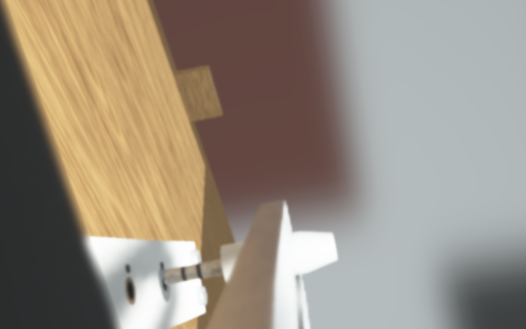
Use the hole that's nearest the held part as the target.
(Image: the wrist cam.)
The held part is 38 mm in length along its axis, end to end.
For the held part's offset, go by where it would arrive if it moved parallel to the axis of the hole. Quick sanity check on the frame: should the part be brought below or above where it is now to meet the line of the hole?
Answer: Below
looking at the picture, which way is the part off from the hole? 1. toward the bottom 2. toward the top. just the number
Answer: 2
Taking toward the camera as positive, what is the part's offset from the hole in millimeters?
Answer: -3.7 mm
